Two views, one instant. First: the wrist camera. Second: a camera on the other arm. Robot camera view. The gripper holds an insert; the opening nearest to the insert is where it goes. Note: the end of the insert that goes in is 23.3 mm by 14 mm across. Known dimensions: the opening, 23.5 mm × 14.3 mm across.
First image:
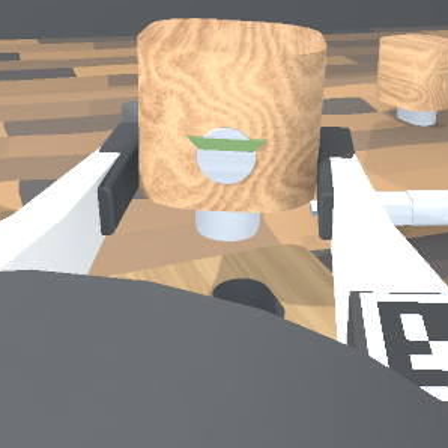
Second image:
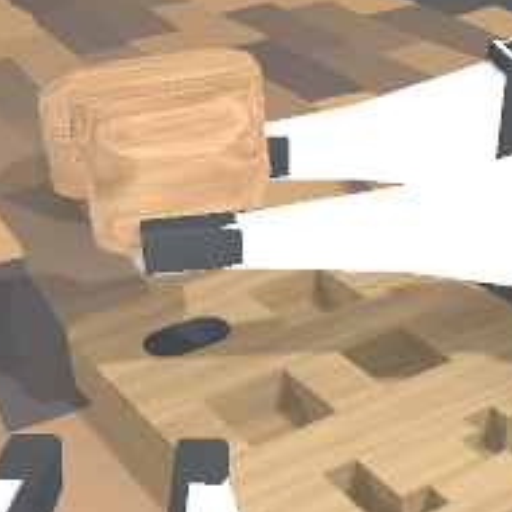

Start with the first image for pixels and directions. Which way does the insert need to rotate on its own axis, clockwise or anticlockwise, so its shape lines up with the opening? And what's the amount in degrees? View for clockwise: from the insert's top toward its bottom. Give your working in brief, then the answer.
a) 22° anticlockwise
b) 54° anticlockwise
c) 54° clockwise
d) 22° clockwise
Across its bottom, its midline runs from (199,218) to (258,220)
Matched to the opening, that would run from (200,222) to (256,216)
So it's rolled about 22° clockwise
Answer: a

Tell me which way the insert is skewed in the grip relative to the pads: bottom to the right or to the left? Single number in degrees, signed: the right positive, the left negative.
-2

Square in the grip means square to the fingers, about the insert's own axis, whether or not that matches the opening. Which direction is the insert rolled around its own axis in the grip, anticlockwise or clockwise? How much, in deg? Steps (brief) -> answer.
Across its bottom, its midline runs from (199,218) to (258,220)
Square in the fingers, that would run from (199,217) to (258,221)
So it's rolled about 2° anticlockwise
Answer: 2° anticlockwise

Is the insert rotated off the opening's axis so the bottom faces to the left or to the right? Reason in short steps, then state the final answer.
Bottom at (228,219)
30 mm back along its center line: (233,89)
If it were straight, that would be at (227,90)
The difference has a component of 6.0 px to the right
At about 4.75 px/mm, that's 6.0 / 4.75 = 1.3 mm
Its top leans asin(1.3 / 30) = 2° that way, so its bottom points to the left
Answer: Left

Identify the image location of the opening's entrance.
(247,302)

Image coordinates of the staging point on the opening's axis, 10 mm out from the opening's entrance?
(247,265)

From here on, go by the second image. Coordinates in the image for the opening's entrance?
(187,336)

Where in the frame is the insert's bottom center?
(186,260)

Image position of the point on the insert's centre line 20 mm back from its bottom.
(175,176)

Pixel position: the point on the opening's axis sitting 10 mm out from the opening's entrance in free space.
(183,300)

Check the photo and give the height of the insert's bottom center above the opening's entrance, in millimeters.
22.6

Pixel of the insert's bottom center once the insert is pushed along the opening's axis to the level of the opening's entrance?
(195,344)

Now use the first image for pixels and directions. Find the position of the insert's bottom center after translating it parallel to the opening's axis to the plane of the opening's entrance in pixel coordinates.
(229,306)
